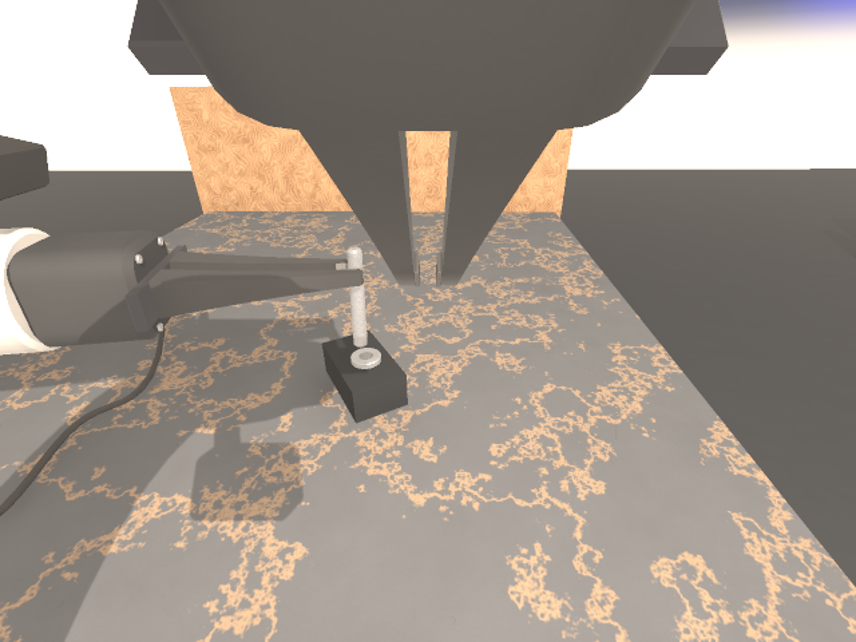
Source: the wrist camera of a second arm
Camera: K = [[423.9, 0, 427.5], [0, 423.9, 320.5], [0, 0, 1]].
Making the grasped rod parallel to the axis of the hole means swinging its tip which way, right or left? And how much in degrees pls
Right, 1.8 deg
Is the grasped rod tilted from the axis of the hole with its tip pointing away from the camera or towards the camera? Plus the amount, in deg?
Towards, 1.9 deg
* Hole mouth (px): (365, 355)
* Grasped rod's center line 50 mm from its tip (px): (356, 280)
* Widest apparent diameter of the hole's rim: 14 px
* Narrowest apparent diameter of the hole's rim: 8 px
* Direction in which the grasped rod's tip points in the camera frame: [-0.01, 0.89, 0.46]
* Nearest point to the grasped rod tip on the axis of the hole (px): (364, 343)
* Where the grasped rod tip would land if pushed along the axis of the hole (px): (362, 357)
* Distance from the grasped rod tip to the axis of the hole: 3.2 mm
